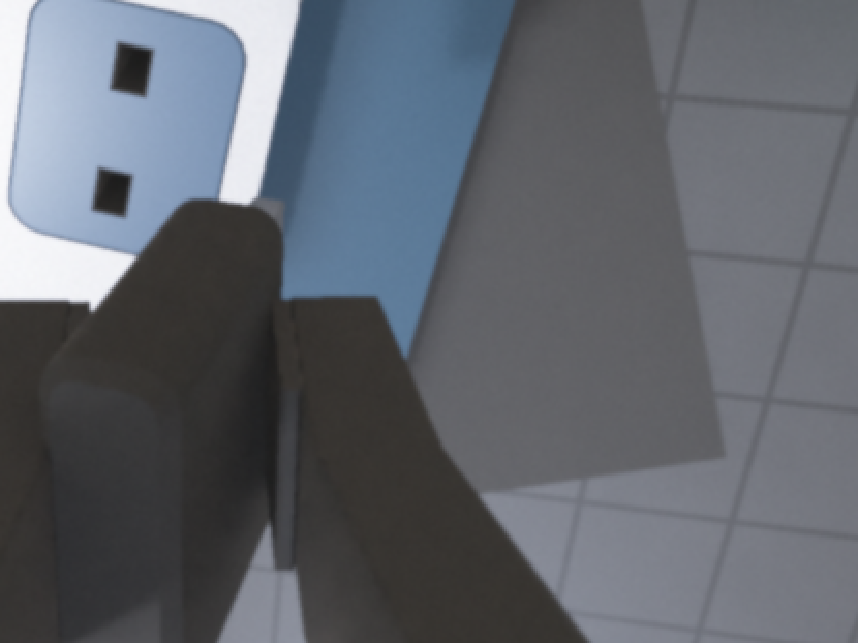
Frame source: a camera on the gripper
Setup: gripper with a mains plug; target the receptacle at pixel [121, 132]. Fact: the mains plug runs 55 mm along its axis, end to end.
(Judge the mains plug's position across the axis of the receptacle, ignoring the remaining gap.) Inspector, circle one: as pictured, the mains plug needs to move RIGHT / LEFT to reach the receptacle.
Left
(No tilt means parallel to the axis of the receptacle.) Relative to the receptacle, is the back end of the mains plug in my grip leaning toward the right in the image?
No
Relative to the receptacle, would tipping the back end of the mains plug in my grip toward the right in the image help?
Yes
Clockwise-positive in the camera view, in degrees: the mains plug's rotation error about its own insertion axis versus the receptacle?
-10°
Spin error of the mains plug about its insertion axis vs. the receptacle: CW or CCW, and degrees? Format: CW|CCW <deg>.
CCW 10
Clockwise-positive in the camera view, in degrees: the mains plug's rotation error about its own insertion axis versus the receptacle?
-10°
